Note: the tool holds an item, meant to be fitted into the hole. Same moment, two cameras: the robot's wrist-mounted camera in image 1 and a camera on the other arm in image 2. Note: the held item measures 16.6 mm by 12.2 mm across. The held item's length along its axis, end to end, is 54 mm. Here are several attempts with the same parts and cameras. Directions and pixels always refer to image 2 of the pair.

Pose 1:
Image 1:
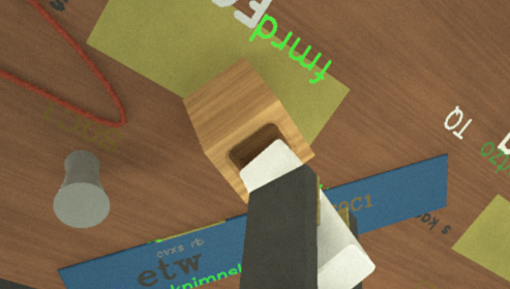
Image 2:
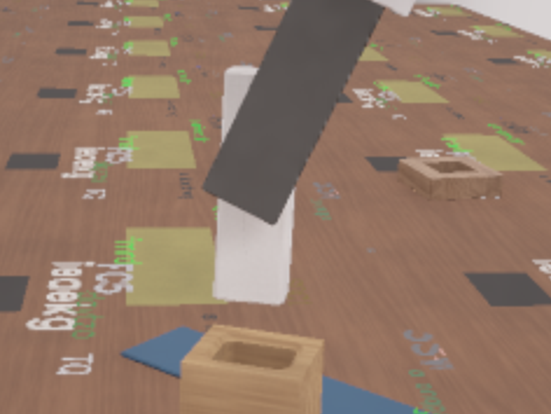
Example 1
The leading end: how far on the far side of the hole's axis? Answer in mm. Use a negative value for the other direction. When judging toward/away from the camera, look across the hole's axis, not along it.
-3.5
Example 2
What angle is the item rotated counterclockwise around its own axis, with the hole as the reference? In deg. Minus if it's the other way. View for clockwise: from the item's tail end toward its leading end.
+7
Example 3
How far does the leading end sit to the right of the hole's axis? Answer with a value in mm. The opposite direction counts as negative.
-1.3
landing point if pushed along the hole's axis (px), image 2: (249, 356)
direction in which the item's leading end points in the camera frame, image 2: [-0.06, 0.98, 0.19]

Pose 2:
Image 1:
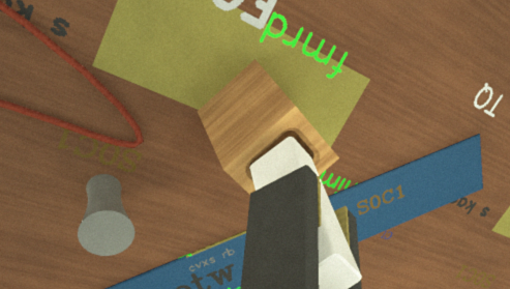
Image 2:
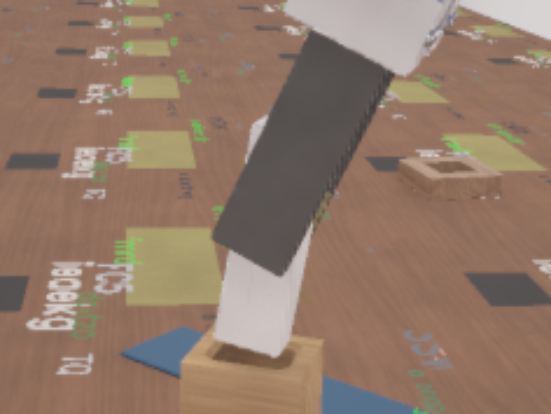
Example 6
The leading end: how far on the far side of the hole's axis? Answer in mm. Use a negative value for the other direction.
-3.3
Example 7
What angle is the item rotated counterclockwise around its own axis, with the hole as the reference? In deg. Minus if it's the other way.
0
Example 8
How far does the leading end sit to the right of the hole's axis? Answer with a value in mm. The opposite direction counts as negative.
-0.9
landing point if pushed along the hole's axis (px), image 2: (250, 356)
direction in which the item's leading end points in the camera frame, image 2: [-0.19, 0.95, 0.26]

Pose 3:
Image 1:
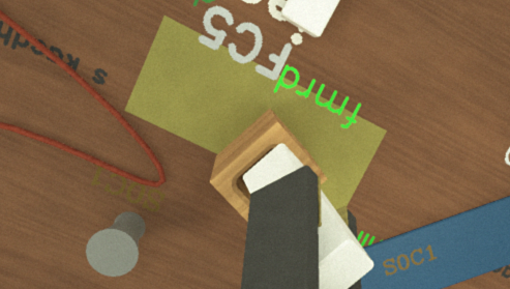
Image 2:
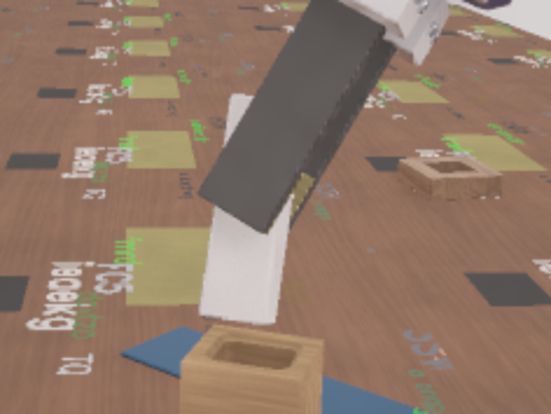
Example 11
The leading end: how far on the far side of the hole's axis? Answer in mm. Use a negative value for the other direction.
-2.0
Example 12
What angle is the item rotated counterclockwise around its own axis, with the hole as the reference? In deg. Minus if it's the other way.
0
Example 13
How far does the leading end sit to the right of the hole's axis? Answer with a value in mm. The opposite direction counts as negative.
-4.6
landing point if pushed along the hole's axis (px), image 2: (236, 353)
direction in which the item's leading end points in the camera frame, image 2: [-0.14, 0.99, -0.10]
